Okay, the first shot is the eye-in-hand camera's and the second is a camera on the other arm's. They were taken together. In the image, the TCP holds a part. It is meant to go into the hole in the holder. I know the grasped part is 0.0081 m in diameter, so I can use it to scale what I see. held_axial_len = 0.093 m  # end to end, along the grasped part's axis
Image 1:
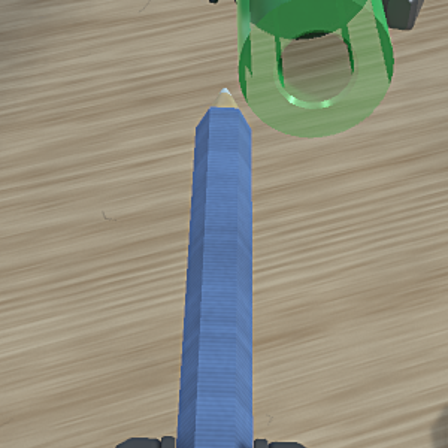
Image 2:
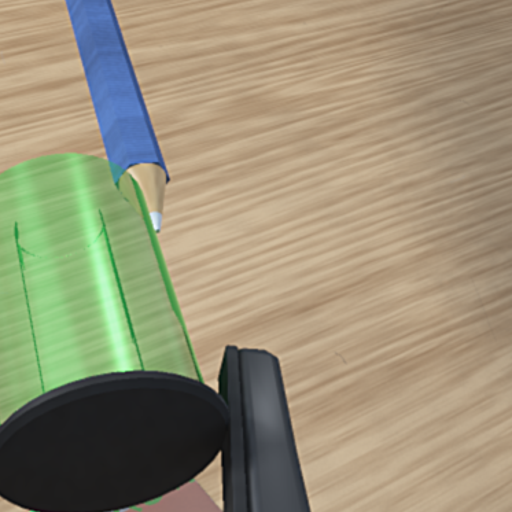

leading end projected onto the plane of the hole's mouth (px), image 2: [157, 232]
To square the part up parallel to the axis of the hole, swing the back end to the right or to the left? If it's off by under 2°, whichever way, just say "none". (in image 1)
none
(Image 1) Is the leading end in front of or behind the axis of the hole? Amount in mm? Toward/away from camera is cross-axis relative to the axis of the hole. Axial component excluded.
1.9 mm behind
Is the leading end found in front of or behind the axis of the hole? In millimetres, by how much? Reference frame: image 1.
1.9 mm behind
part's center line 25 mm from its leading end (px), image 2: [123, 117]
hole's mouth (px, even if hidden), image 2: [58, 223]
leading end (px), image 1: [224, 90]
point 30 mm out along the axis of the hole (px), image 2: [26, 82]
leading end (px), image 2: [157, 231]
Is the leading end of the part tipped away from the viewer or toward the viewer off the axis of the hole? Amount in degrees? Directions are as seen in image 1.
1° toward
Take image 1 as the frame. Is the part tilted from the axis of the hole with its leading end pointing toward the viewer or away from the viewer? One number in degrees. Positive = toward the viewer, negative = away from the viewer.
1
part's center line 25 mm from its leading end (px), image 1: [221, 193]
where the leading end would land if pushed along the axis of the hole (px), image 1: [224, 89]
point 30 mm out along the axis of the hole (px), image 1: [332, 194]
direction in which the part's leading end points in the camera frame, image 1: [0.00, -0.77, 0.64]
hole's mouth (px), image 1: [316, 70]
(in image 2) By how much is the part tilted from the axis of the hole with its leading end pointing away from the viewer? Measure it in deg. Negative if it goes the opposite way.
-1
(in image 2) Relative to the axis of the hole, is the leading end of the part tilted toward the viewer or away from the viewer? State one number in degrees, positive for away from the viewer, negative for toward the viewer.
-1
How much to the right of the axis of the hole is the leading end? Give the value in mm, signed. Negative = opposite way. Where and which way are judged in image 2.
12.3
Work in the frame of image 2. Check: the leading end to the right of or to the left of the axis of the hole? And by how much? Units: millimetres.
12.3 mm right
